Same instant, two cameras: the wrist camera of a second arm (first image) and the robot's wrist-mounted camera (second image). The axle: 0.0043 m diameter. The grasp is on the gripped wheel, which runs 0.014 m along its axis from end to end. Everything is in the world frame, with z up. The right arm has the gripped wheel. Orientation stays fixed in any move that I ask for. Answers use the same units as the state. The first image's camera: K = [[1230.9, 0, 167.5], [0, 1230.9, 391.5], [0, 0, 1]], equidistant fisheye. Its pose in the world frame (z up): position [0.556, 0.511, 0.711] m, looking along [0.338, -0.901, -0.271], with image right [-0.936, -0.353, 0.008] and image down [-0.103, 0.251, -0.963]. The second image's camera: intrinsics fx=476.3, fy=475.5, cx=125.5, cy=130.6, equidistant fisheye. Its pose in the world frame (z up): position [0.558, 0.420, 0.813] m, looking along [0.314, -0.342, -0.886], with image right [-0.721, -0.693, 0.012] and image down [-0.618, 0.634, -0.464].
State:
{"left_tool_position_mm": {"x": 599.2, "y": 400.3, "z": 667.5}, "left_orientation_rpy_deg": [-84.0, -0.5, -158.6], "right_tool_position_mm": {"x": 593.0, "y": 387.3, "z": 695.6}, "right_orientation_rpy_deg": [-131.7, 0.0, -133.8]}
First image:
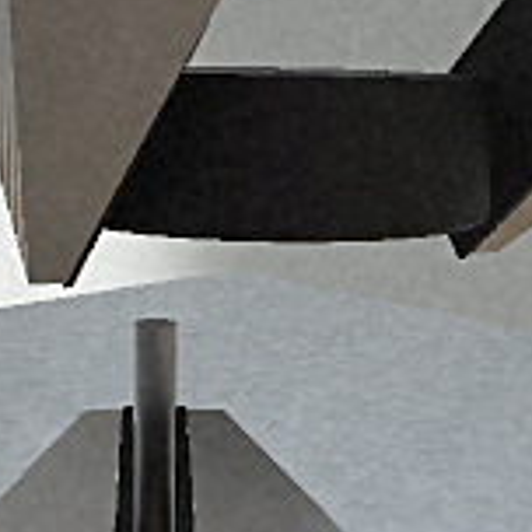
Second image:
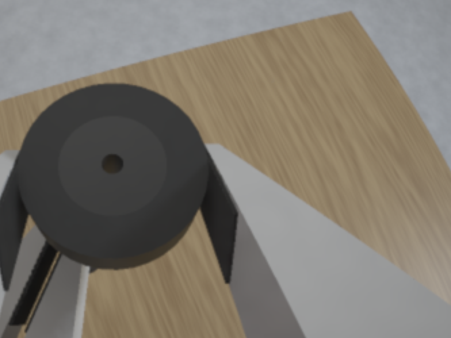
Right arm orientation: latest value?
[-131.7, 0.0, -133.8]

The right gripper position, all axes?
{"x": 593.0, "y": 387.3, "z": 695.6}

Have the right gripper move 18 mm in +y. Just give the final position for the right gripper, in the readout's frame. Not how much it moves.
{"x": 593.0, "y": 405.3, "z": 695.6}
